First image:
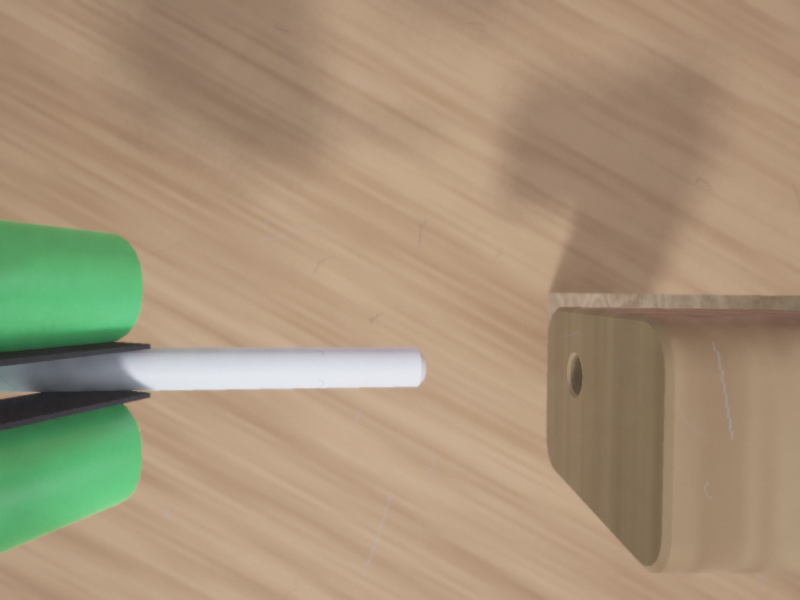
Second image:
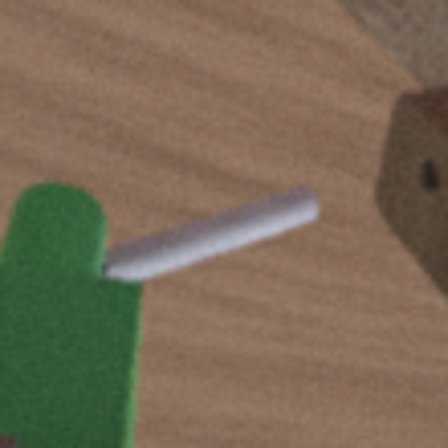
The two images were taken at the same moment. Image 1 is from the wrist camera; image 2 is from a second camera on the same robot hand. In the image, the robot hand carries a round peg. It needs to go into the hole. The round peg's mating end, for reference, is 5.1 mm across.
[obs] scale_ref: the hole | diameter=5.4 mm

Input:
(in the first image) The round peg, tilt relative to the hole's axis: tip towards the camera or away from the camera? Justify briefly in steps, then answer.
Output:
If it were straight, the round peg would be seen about 87° from end-on
It's seen about 76° from end-on
Its rear end leans 87 - 76 = 11° towards the camera, so its tip points away from the camera
Final answer: Away

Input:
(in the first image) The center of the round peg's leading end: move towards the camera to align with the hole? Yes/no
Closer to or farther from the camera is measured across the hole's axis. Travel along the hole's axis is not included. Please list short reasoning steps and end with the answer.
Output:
The first image: tip at (422, 366), hole at (574, 374)
The second image: tip at (311, 200), hole at (428, 175)
Let g be the gap along the axis, d the offset away from the first image's camera, and s the offset downward in the first image
s ≈ -0.9 mm
In the first image it looks 19.3 mm out along the axis: 0.95 g + 0.32 d = 19.3
In the second image it looks 0.0 mm across the axis (down is positive): -0.57 d + 0.82 s = 0.0
Solving: g = 20.8 mm, d = -1.3 mm
Final answer: No

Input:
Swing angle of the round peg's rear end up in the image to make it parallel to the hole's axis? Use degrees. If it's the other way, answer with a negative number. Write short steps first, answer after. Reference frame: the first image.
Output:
Tip at (422, 366)
30 mm back along its center line: (184, 368)
If it were straight, that would be at (196, 364)
The difference has a component of 4.3 px down in the image
At about 7.92 px/mm, that's 4.3 / 7.92 = 0.5 mm
Its rear end leans asin(0.5 / 30) = 1° that way, so its tip points up in the image
Final answer: 1
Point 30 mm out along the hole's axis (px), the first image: (354, 372)
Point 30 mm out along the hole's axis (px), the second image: (247, 212)
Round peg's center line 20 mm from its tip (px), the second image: (190, 242)
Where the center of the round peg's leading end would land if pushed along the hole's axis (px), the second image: (433, 174)
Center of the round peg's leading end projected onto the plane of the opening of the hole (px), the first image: (577, 368)

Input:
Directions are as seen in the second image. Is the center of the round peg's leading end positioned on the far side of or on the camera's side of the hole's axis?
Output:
Camera's side

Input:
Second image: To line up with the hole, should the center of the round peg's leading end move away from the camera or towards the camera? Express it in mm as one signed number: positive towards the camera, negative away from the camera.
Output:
-1.6
